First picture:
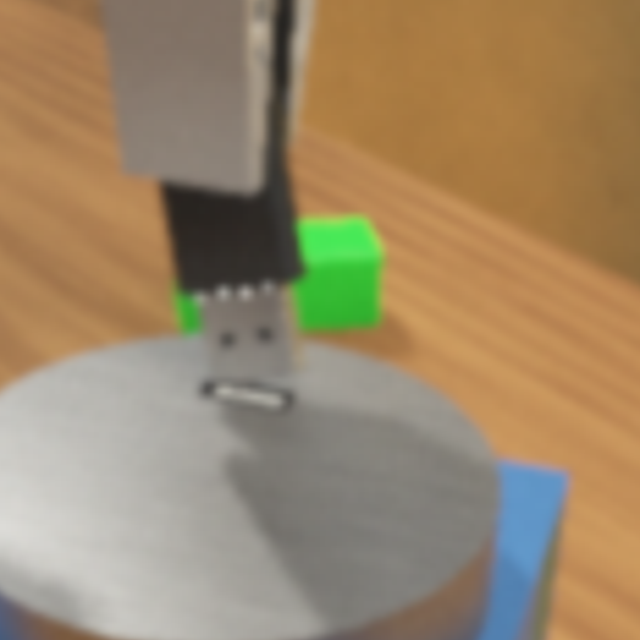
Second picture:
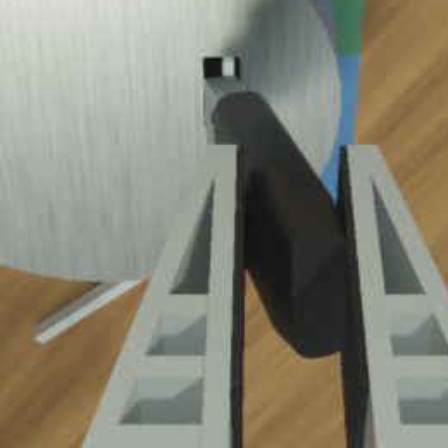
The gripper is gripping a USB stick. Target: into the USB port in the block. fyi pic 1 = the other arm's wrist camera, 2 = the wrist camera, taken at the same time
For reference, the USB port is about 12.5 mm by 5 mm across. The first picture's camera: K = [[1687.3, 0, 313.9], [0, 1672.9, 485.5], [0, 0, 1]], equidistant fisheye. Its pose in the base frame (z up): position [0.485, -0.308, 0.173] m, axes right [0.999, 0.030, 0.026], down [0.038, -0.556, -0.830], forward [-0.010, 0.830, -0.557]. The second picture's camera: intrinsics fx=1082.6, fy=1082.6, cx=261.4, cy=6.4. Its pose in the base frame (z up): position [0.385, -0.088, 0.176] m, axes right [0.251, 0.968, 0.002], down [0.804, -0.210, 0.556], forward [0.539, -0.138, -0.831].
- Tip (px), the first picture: (259, 375)
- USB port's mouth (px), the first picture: (247, 393)
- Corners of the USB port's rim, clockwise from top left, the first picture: (209, 376), (298, 392), (286, 411), (196, 394)
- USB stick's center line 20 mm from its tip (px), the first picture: (232, 227)
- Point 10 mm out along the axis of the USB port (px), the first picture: (247, 327)
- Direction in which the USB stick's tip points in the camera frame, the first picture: [0.16, 0.95, 0.26]
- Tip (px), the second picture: (221, 117)
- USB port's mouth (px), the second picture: (221, 93)
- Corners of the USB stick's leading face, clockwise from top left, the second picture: (202, 78), (235, 73), (239, 155), (207, 159)
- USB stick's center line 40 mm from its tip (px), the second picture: (306, 270)
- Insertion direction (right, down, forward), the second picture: [0.00, -0.56, 0.83]
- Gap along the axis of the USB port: 3.1 mm
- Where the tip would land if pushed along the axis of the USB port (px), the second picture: (221, 102)
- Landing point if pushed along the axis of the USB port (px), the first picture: (259, 395)
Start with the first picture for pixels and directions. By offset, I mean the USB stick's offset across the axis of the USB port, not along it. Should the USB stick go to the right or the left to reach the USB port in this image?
The left
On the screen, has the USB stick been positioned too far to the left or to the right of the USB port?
It has been positioned too far to the right.
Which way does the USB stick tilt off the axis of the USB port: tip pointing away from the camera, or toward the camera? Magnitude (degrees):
Toward, 19°
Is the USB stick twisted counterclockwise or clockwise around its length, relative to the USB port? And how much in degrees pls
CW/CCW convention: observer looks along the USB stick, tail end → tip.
Counterclockwise, 1°
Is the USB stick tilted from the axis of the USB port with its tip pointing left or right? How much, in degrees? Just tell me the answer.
Right, 10°
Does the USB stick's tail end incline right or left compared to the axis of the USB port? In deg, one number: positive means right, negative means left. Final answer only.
-10
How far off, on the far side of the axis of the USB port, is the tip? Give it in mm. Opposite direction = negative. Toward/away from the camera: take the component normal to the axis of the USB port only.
-0.5
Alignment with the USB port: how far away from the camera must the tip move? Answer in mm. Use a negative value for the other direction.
0.5
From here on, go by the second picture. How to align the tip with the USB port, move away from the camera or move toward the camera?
Toward
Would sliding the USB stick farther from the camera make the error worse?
Yes
